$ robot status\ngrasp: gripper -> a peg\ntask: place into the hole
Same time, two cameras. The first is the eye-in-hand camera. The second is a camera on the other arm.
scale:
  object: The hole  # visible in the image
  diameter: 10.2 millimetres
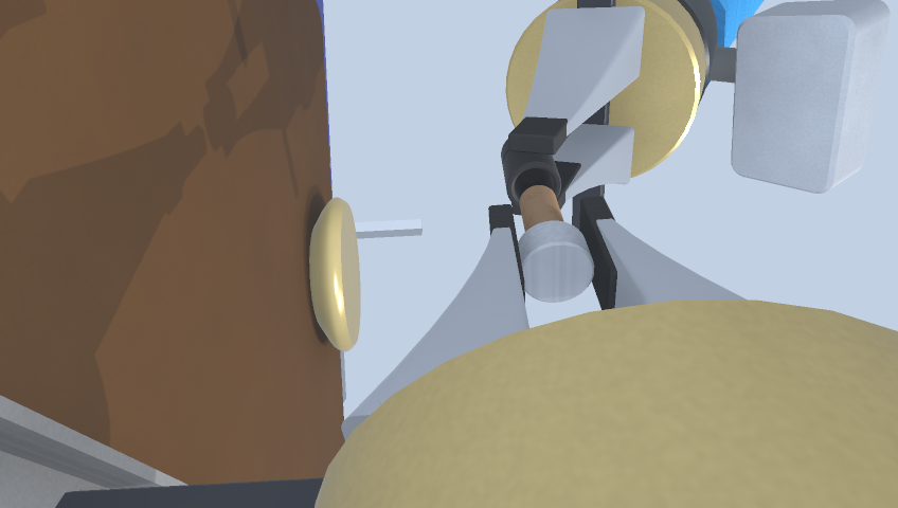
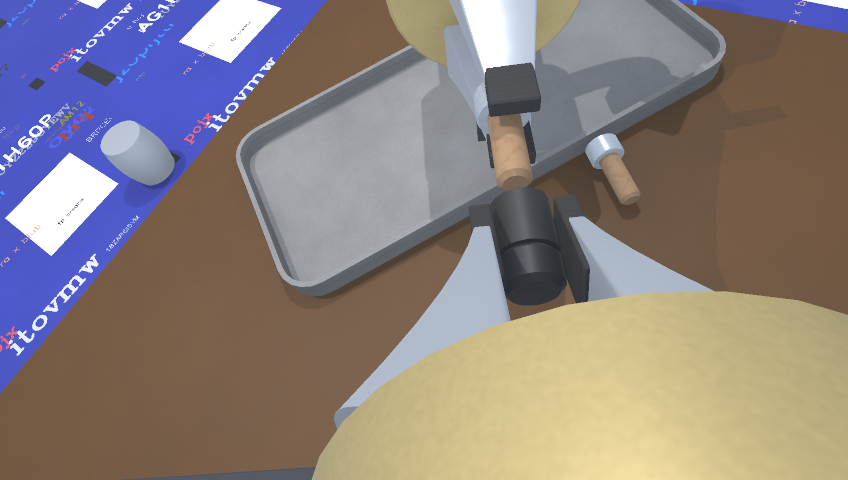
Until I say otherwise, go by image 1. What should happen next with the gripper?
It's lined up and straight, so slide it straight in.
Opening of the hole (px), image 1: (534, 187)
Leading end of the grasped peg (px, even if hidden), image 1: (537, 199)
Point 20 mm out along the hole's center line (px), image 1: (544, 226)
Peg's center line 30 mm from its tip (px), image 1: (555, 267)
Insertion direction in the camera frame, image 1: [0.01, -0.55, 0.83]
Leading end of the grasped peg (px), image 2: (515, 184)
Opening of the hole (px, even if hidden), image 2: (519, 204)
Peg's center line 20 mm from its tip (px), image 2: (505, 126)
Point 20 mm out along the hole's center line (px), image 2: (508, 144)
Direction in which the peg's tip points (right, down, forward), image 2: [0.04, 0.84, -0.54]
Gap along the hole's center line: 6.5 mm
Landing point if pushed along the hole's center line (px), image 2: (519, 204)
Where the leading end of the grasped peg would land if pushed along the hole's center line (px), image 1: (534, 187)
